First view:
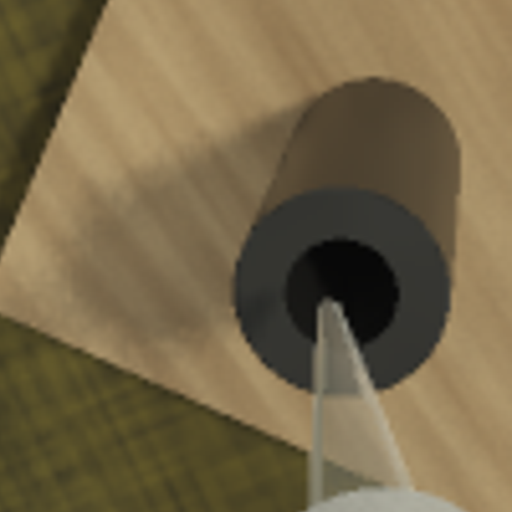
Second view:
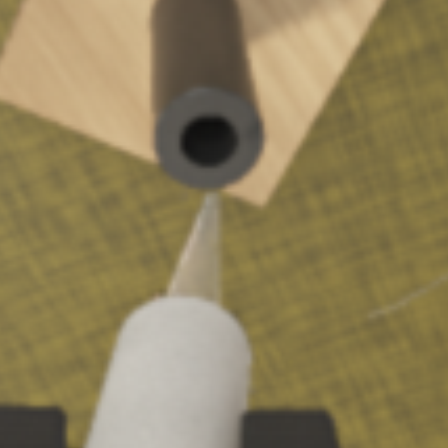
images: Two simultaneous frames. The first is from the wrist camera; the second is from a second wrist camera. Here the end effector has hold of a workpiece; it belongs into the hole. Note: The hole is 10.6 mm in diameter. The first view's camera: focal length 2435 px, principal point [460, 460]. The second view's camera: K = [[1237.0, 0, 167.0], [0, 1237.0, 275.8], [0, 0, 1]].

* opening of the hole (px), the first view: [341, 294]
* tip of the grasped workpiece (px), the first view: [329, 311]
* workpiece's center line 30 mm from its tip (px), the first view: [354, 454]
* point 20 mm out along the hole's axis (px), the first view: [326, 353]
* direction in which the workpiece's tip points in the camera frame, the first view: [-0.11, -0.41, 0.90]
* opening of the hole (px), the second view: [209, 141]
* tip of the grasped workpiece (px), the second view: [213, 197]
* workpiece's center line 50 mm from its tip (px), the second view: [186, 339]
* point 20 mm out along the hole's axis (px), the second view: [215, 194]
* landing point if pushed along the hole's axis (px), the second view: [208, 154]
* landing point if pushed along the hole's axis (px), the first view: [341, 266]

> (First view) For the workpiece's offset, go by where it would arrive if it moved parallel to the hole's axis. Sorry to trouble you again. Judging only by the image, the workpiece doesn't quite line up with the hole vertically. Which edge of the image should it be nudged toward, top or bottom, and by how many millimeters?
Bottom, 2.7 mm

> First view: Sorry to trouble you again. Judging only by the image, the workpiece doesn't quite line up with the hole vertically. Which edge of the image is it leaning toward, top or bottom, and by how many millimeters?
Top, 2.7 mm

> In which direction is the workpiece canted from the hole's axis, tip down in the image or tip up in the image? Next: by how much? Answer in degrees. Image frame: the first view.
up, 6.2°

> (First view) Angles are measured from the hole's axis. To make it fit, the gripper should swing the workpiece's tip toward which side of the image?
Right
